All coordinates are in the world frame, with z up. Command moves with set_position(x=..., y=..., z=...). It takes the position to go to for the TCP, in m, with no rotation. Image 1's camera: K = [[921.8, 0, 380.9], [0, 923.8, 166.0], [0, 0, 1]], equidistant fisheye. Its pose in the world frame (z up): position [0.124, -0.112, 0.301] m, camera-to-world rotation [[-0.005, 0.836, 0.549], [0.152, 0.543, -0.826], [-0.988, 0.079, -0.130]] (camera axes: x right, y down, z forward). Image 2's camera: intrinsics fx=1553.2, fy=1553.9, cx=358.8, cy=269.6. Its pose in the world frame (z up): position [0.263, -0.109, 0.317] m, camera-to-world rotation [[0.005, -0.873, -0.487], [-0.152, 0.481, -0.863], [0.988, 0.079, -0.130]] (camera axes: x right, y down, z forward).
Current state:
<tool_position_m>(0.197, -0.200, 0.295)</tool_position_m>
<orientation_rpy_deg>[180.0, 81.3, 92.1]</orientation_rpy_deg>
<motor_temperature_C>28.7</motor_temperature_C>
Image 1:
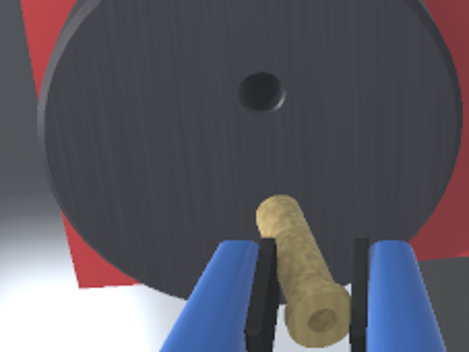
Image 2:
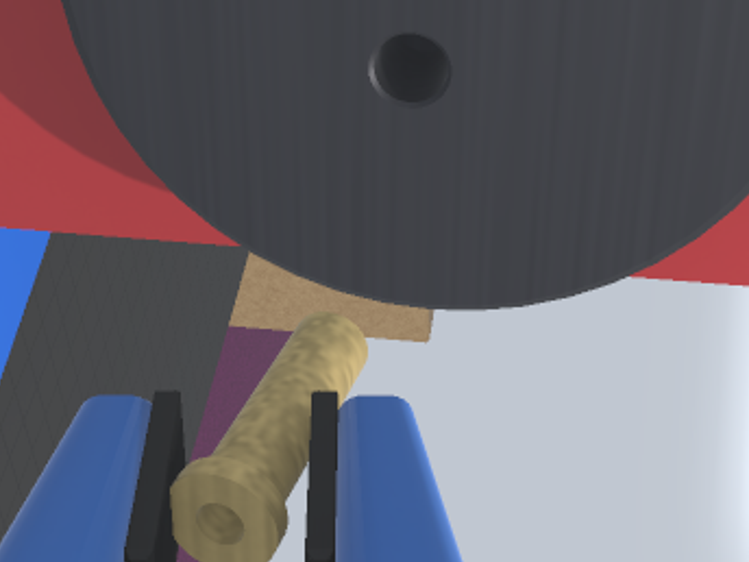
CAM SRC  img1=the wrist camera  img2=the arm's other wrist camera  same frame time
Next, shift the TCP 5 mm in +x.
set_position(x=0.202, y=-0.200, z=0.295)

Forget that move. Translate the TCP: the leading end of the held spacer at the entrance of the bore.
set_position(x=0.203, y=-0.245, z=0.296)

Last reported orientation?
[180.0, 81.3, 92.1]
